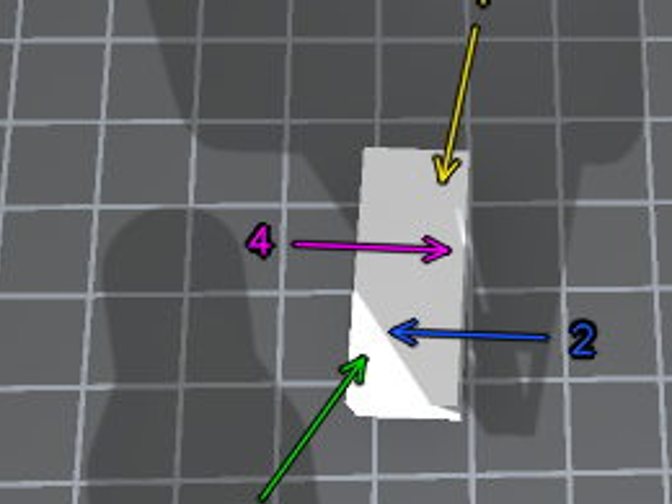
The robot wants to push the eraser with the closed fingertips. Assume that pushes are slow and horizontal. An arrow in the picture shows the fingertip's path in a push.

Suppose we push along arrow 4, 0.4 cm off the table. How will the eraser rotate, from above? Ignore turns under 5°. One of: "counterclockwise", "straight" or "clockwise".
clockwise

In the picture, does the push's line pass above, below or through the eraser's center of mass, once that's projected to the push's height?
Above it

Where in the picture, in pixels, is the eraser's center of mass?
[412, 284]

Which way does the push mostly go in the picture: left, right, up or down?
right
